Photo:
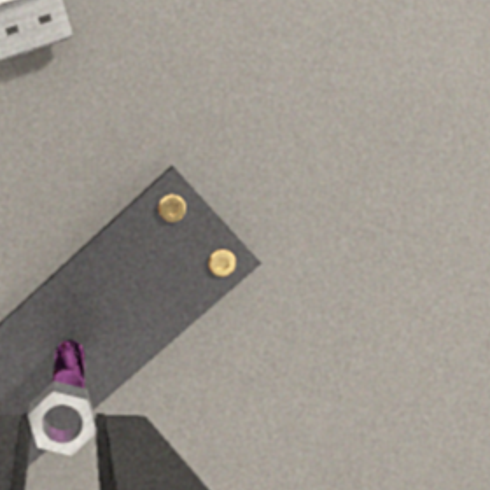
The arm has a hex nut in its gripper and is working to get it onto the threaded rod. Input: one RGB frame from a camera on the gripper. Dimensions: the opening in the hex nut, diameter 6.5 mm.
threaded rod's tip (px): (67, 386)
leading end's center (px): (62, 411)
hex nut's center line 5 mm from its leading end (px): (62, 423)
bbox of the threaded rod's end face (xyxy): [51, 370, 84, 402]
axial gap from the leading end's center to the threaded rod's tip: 0.0096 m
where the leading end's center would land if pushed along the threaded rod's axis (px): (64, 390)

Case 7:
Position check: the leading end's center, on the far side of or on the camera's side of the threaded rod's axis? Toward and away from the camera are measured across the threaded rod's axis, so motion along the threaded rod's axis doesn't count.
far side

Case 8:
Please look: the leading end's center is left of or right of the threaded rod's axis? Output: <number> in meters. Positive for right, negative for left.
-0.0005
